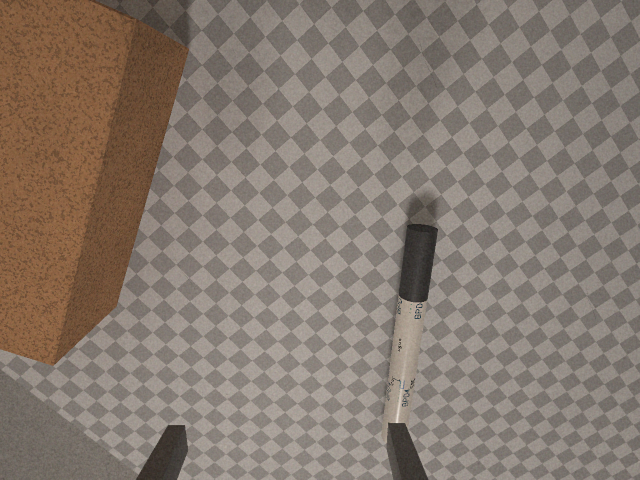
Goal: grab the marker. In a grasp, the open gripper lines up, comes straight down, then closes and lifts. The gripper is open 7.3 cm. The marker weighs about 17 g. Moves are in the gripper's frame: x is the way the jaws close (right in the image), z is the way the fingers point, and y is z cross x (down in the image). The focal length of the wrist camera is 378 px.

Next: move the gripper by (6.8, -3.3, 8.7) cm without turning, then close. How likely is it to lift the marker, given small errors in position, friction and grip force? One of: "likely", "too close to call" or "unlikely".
likely
